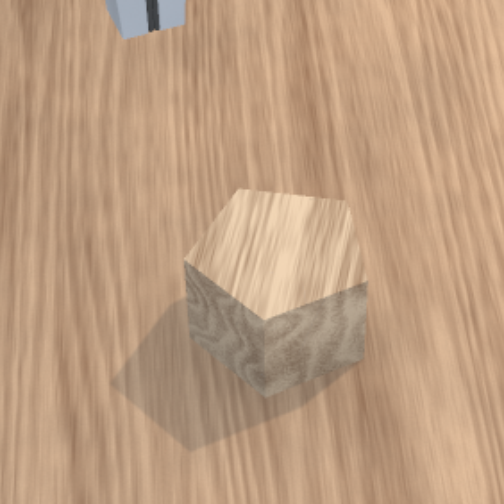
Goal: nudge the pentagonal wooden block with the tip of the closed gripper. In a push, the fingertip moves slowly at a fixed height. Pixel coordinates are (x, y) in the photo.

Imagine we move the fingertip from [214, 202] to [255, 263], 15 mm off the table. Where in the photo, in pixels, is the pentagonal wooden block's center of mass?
[280, 288]

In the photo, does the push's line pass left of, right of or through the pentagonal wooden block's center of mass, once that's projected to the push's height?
Through it

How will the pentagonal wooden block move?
It slides along with almost no turn.
